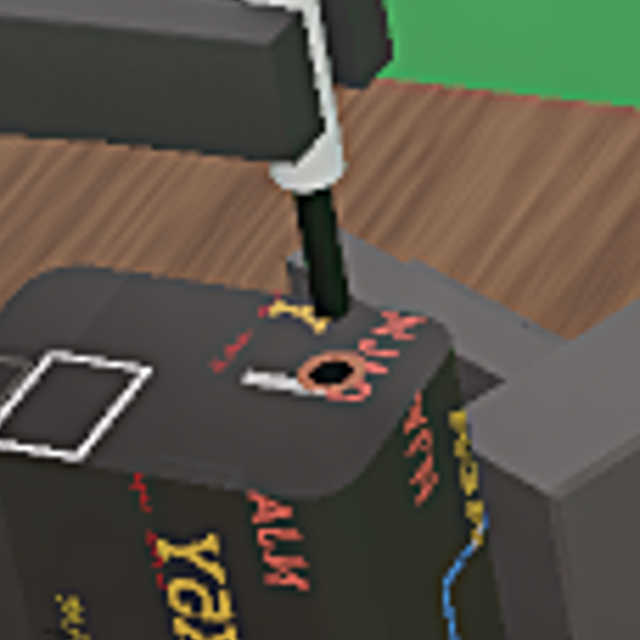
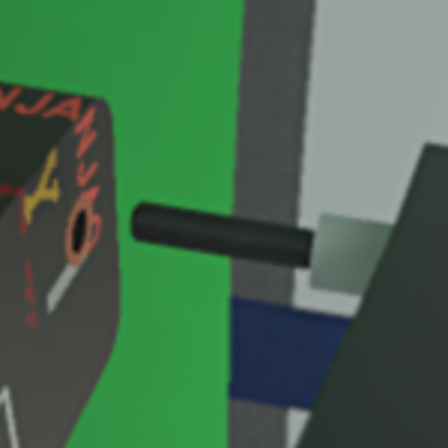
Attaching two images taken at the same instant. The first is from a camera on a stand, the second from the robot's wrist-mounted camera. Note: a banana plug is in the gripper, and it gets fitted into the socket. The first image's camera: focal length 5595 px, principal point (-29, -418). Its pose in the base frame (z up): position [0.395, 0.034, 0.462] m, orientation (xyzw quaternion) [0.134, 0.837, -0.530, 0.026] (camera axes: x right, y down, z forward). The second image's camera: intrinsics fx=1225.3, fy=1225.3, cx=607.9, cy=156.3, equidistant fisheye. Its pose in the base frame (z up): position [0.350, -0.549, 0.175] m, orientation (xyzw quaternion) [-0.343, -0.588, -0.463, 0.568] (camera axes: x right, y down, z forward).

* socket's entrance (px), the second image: (79, 231)
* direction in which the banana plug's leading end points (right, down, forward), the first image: [0.16, 0.87, 0.47]
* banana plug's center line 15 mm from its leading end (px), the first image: (312, 194)
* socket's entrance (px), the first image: (331, 373)

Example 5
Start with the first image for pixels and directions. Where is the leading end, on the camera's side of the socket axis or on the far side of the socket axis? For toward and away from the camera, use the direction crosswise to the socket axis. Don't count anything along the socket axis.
far side

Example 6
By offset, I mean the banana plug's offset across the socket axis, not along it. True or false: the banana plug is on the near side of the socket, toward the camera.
False

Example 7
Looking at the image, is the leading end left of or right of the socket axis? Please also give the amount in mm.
right, 1.3 mm
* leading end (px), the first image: (332, 313)
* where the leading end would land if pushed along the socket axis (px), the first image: (341, 359)
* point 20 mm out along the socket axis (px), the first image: (300, 211)
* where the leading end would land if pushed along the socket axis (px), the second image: (77, 210)
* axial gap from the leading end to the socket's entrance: 5.8 mm
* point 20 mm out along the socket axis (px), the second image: (275, 266)
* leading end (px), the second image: (133, 220)

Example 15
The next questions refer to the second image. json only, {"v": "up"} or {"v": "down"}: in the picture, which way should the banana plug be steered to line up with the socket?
{"v": "down"}

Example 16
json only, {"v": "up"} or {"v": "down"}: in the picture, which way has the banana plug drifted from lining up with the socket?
{"v": "up"}

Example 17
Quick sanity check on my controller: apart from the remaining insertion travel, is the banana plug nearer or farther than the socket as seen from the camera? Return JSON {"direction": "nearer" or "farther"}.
{"direction": "nearer"}

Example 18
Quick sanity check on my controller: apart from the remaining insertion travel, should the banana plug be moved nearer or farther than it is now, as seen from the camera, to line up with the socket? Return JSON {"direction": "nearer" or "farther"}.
{"direction": "farther"}
